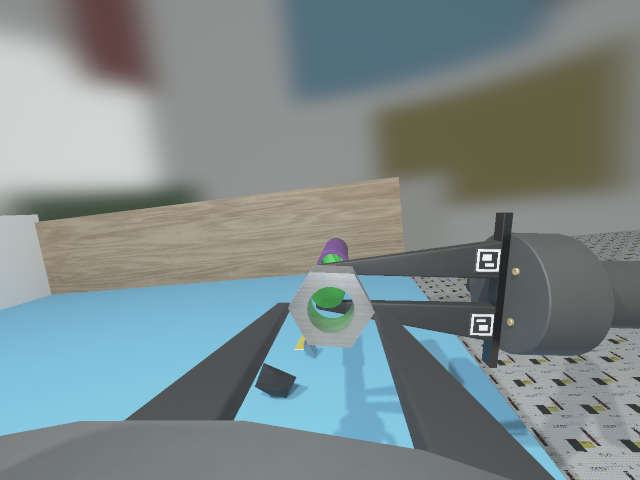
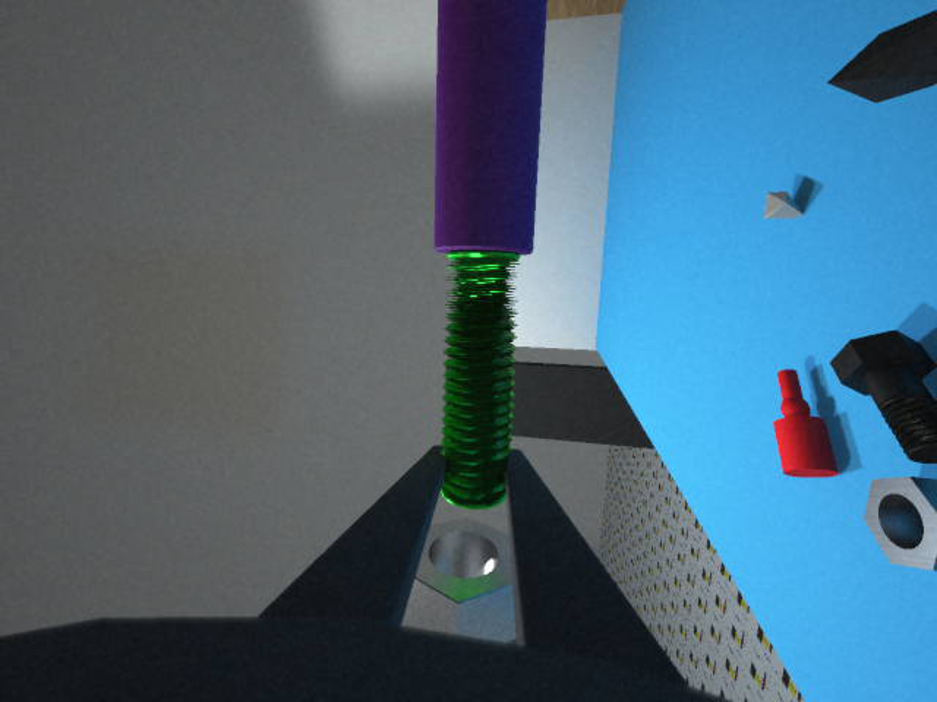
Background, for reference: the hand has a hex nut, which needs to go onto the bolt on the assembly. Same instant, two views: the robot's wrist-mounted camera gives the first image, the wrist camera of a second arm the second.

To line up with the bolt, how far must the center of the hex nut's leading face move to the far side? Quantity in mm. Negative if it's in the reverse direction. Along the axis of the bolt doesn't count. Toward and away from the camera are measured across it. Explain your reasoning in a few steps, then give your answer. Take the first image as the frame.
The first image: leading end at [332, 298], bolt at [327, 291]
The second image: leading end at [463, 552], bolt at [474, 492]
Let g be the gap along the axis, d the offset away from the first image's camera, and s the offset to the right in the first image
s ≈ 3.5 mm
In the first image it looks 2.9 mm out along the axis: 0.31 g + 0.95 d - 0.03 s = 2.9
In the second image it looks 19.9 mm out along the axis: 0.87 g - 0.06 d + 0.49 s = 19.9
Solving: g = 20.7 mm, d = -3.6 mm
Answer: +3.6

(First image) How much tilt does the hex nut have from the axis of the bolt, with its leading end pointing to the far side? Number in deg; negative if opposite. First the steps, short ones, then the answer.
If it were straight, the hex nut would be seen about 19° from end-on
It's seen about 17° from end-on
Its back end leans 19 - 17 = 2° to the near side, so its leading end points to the far side
Answer: +2

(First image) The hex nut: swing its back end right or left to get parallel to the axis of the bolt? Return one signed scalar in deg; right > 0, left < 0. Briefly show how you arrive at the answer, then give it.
Leading end at [332, 298]
20 mm back along its center line: [330, 309]
If it were straight, that would be at [330, 310]
The difference has a component of 0.4 px right
At about 1.96 px/mm, that's 0.4 / 1.96 = 0.2 mm
Its back end leans asin(0.2 / 20) = 1° that way, so its leading end points left
Answer: -1
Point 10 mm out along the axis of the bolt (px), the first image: [326, 296]
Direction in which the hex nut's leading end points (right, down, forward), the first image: [0.08, -0.09, 0.99]
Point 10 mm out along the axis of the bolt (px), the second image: [473, 518]
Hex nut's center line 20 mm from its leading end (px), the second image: [460, 604]
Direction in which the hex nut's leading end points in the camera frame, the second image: [0.06, -0.99, -0.16]
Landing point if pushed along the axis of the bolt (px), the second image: [465, 497]
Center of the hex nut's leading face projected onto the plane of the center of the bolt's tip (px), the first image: [333, 287]

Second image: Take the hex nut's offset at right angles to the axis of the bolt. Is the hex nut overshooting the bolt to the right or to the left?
left

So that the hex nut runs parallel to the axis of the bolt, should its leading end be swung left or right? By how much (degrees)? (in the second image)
Left, 2°

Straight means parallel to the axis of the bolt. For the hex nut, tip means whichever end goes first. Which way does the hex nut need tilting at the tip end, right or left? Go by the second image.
Left
